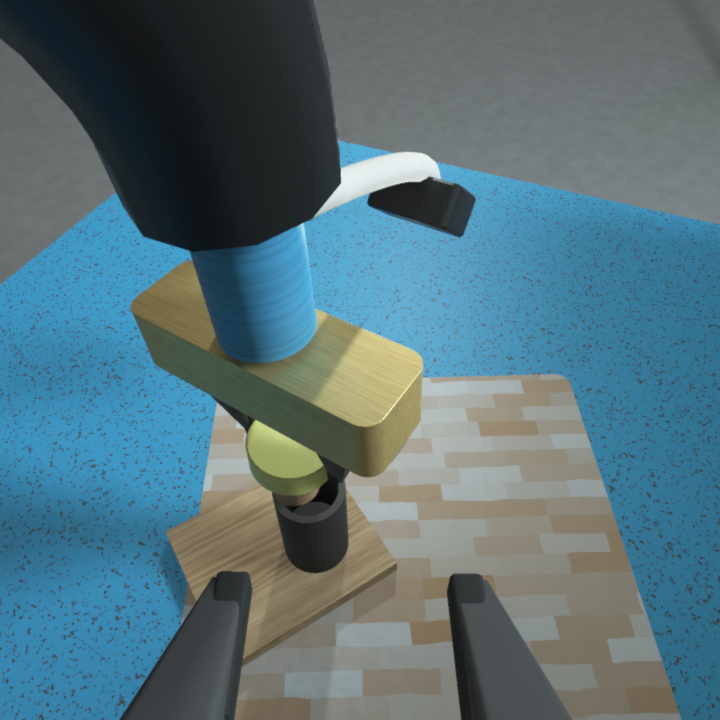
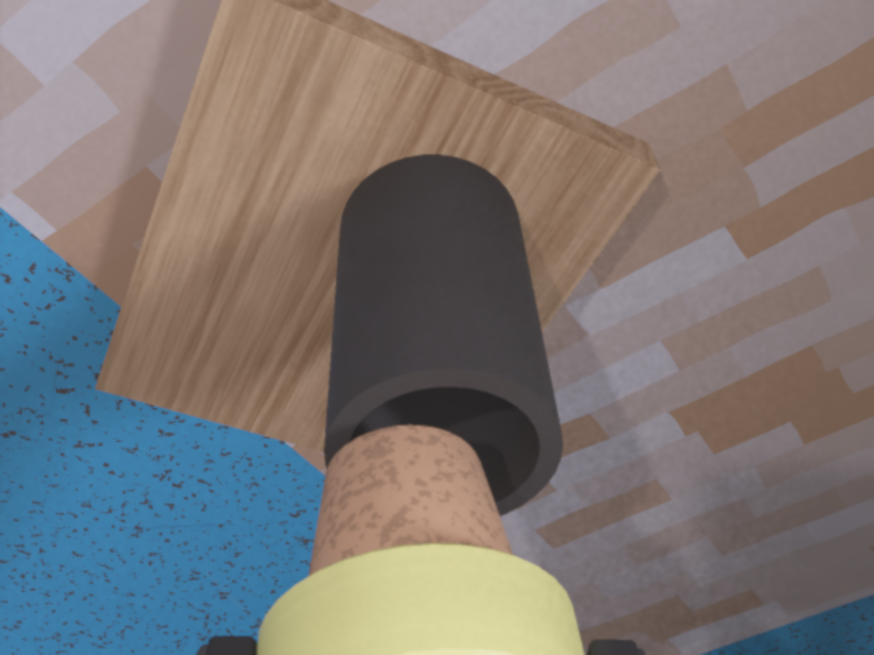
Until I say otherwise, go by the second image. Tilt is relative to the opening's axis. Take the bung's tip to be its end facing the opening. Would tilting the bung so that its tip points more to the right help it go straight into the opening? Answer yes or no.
yes
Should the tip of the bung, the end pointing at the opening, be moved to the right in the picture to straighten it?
Yes
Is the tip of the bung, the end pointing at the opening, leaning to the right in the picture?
No
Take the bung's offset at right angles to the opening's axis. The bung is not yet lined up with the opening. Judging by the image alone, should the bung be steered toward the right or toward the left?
Toward the right
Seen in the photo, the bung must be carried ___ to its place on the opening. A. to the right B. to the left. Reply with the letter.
A
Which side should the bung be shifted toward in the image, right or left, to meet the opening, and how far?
Right, 7.0 mm
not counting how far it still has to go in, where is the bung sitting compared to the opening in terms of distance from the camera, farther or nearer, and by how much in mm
farther, 2.4 mm
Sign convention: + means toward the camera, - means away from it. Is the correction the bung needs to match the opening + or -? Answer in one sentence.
The correction is +.
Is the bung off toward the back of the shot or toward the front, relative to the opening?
Toward the back
